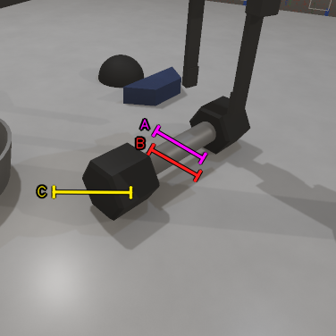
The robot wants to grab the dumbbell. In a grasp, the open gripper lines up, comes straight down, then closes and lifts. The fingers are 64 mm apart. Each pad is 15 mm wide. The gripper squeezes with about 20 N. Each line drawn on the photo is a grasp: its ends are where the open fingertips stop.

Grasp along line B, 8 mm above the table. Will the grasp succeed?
Yes
